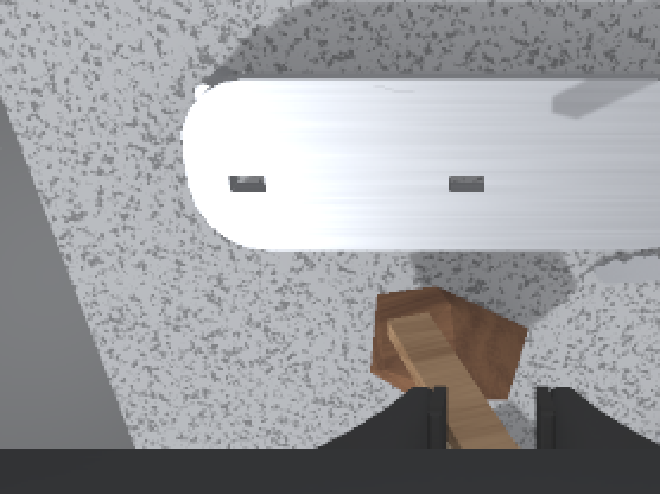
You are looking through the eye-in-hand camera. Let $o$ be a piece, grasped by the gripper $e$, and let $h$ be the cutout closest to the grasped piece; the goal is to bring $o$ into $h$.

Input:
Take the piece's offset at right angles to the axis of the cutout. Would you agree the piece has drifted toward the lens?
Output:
No
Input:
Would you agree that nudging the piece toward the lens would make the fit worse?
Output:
No
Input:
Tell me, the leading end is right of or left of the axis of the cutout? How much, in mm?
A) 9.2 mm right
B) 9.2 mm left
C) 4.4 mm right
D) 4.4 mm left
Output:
B
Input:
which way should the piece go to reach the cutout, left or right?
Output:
right
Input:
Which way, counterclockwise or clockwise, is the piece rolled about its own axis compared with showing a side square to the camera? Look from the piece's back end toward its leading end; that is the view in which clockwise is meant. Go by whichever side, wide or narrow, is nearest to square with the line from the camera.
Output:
clockwise
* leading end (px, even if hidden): (408, 323)
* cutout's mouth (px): (466, 184)
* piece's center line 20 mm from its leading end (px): (439, 374)
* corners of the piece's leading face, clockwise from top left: (388, 320), (426, 313), (426, 326), (389, 333)
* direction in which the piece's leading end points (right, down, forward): [-0.36, -0.49, 0.79]
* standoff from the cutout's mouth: 55.9 mm
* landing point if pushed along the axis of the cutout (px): (426, 216)
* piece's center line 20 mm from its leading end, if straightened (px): (399, 377)
